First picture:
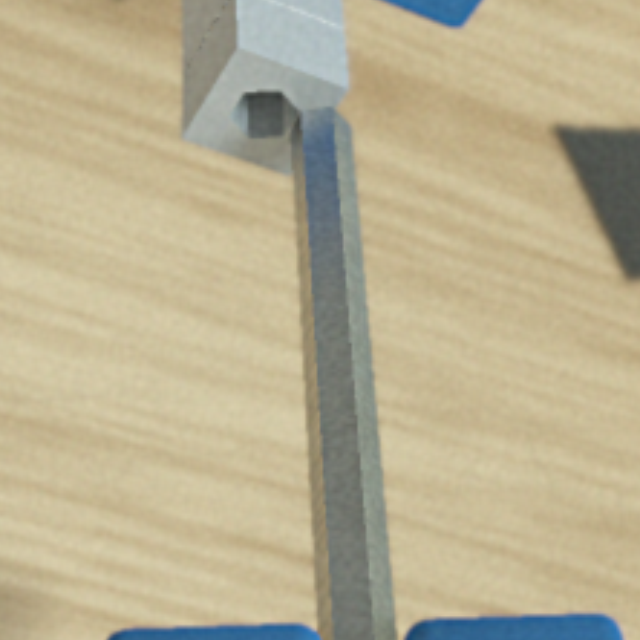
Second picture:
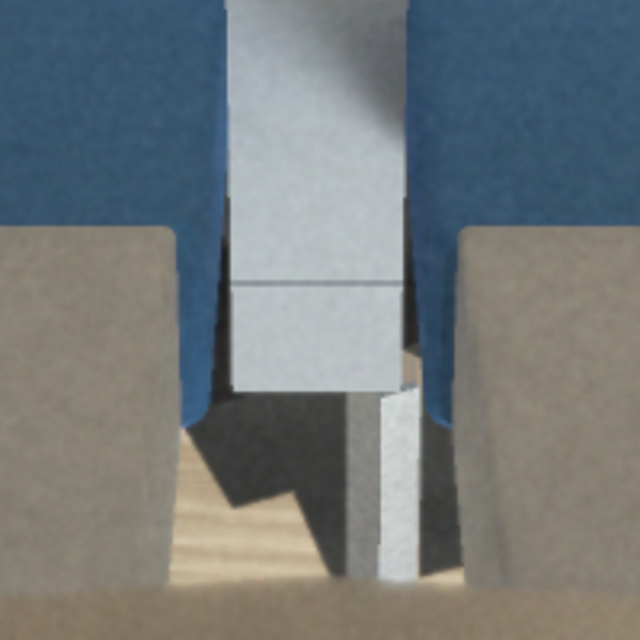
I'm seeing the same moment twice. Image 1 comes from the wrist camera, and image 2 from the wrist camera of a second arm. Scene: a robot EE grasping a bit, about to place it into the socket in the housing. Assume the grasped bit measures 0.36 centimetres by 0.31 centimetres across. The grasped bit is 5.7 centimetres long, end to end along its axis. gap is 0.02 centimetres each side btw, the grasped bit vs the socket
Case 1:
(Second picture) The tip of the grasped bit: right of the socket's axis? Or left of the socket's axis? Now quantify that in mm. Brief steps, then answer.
Tip at [385, 366], socket at [316, 333]
Gap along the axis ≈ 0.8 mm
Pushed straight in, it lands at [385, 351]
Its miss has a component of 68.9 px right
Scale that way ≈ 22.8 px/mm
Offset = 68.9 / 22.8 = 3.0 mm
Answer: Right, 3.0 mm

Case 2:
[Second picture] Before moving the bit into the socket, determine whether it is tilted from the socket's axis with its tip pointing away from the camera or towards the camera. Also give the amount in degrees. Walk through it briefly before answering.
Tip at [385, 366]
10 mm back along its center line: [383, 548]
If it were straight, that would be at [382, 547]
The difference has a component of 0.2 px towards the camera
At about 16.26 px/mm, that's 0.2 / 16.26 = 0.0 mm
Its tail end leans asin(0.0 / 10) = 0° that way
Answer: 0°

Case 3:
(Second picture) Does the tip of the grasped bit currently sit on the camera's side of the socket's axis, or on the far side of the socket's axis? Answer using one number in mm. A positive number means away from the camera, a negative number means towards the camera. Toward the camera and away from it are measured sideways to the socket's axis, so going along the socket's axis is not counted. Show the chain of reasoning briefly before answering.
The second picture: tip at [385, 366], socket at [316, 333]
The first picture: tip at [320, 126], socket at [264, 114]
Let g be the gap along the axis, d the offset away from the second picture's camera, and s the offset to the right in the second picture
s ≈ 3.0 mm
In the second picture it looks 1.4 mm out along the axis: 0.79 g - 0.61 d + 0.01 s = 1.4
In the first picture it looks 0.8 mm out along the axis: 0.66 g + 0.67 d + 0.34 s = 0.8
Solving: g = 0.8 mm, d = -1.2 mm
Answer: -1.2

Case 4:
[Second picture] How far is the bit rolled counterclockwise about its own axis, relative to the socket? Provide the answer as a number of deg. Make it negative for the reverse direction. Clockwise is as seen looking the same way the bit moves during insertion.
7
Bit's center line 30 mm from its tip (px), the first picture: [351, 555]
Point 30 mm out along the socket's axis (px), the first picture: [280, 540]
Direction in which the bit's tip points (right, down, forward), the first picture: [-0.07, -0.74, 0.67]
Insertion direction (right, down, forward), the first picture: [-0.06, -0.74, 0.67]
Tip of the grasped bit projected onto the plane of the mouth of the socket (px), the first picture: [320, 117]

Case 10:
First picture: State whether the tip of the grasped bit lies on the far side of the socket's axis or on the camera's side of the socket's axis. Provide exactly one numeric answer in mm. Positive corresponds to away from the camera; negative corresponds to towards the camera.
0.4
